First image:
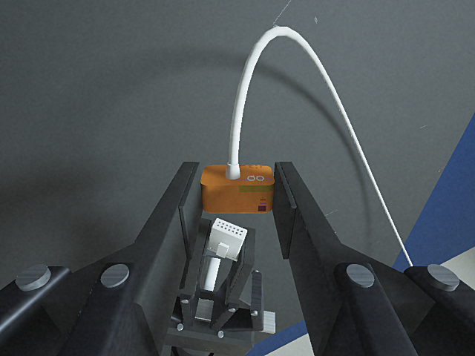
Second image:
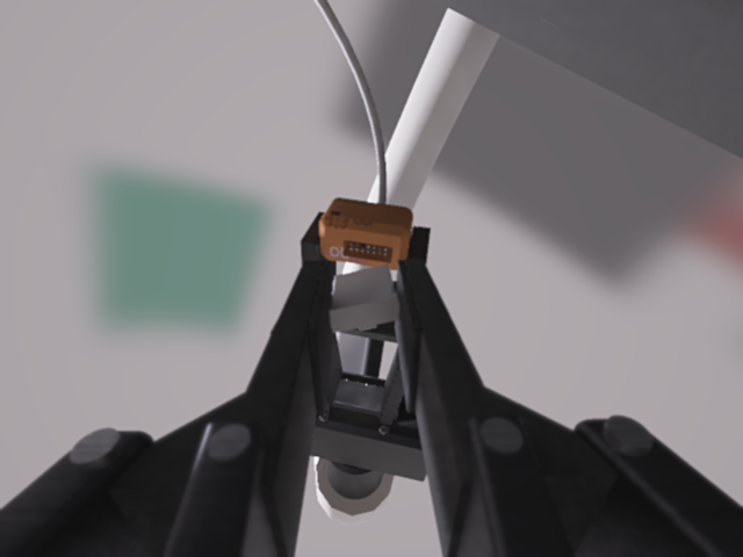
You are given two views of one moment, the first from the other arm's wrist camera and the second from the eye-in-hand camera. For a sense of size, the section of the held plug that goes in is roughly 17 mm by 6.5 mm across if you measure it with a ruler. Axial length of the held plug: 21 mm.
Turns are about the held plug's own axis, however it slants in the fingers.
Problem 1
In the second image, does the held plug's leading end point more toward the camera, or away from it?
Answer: Away

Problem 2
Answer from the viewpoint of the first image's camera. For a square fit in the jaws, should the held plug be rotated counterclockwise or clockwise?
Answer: Counterclockwise
